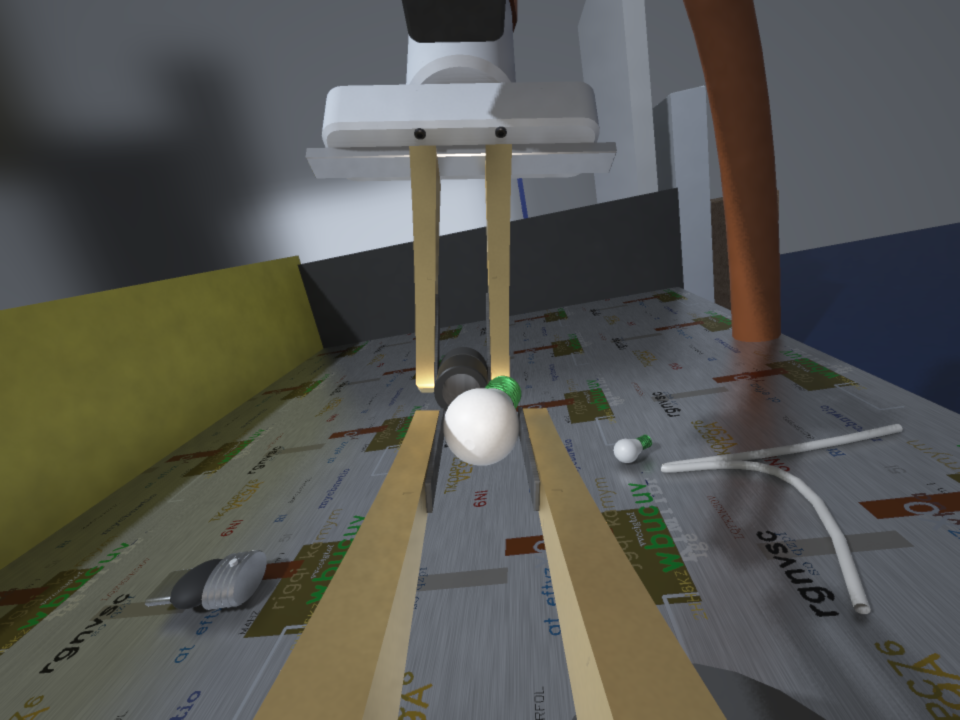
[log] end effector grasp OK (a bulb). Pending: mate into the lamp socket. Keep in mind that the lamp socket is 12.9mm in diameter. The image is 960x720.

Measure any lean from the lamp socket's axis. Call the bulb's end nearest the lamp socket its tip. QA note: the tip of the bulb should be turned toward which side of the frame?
Left
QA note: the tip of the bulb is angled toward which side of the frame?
Right
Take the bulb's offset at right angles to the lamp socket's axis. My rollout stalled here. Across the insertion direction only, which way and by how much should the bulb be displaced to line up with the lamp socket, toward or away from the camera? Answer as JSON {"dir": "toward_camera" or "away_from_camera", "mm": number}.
{"dir": "away_from_camera", "mm": 0.8}
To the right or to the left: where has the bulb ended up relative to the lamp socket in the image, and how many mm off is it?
To the right, 14.2 mm
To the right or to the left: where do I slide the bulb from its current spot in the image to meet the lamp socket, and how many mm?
To the left, 14.2 mm
